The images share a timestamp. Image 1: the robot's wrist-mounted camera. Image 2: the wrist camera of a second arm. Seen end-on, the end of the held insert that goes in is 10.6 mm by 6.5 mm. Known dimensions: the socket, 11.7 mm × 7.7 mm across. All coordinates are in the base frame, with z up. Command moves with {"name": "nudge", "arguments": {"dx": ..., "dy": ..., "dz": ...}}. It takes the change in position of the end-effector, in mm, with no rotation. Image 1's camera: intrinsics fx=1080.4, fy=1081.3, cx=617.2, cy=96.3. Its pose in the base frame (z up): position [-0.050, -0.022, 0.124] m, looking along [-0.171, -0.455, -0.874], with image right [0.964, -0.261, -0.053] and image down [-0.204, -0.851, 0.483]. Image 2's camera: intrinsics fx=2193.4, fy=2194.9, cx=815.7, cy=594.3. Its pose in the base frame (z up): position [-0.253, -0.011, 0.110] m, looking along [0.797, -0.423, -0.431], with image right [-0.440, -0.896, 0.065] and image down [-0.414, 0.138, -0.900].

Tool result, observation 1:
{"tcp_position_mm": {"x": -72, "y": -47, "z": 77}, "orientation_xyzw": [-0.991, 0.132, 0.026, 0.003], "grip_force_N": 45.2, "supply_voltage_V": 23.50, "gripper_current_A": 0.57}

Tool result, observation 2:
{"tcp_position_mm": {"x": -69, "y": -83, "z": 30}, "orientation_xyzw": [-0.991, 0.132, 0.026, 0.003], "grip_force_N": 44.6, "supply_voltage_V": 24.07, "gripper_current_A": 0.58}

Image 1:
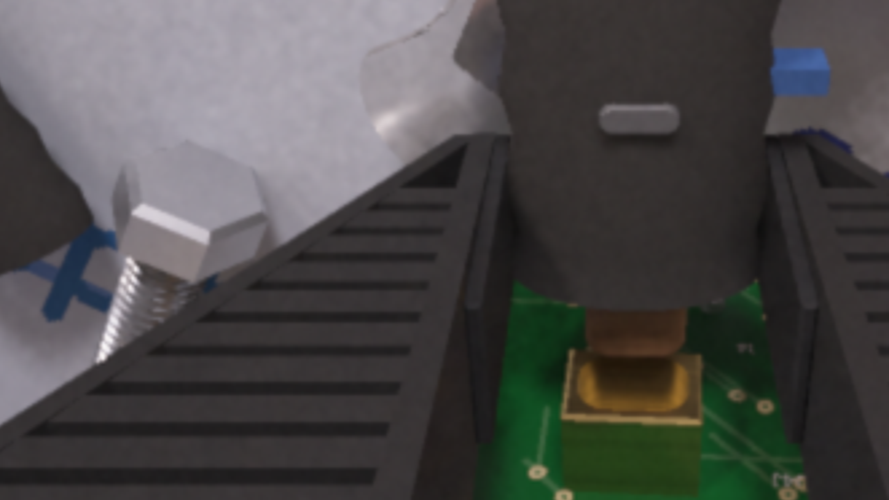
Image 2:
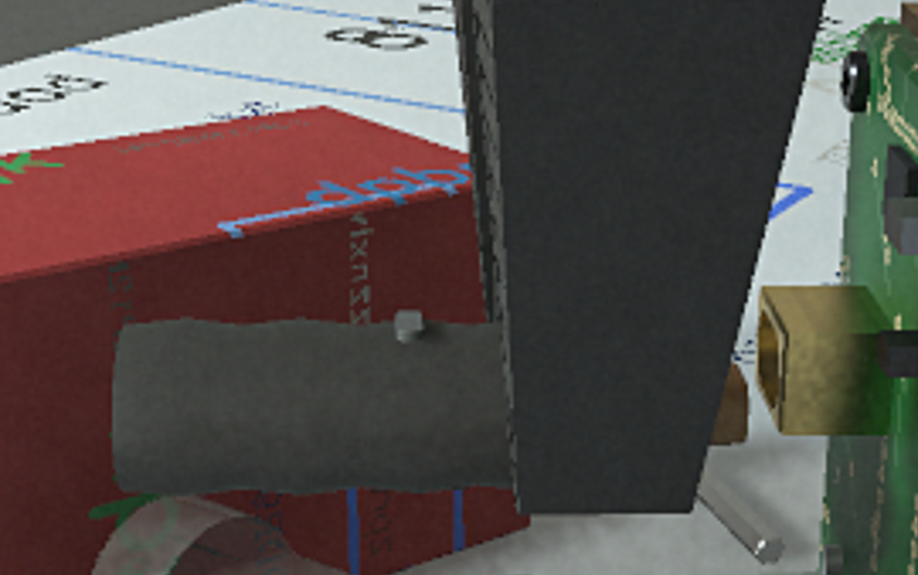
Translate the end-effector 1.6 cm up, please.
{"name": "nudge", "arguments": {"dx": 0, "dy": 0, "dz": 16}}
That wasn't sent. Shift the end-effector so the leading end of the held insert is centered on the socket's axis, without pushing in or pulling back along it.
{"name": "nudge", "arguments": {"dx": 0, "dy": 0, "dz": 4}}
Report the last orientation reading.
[-0.991, 0.132, 0.026, 0.003]
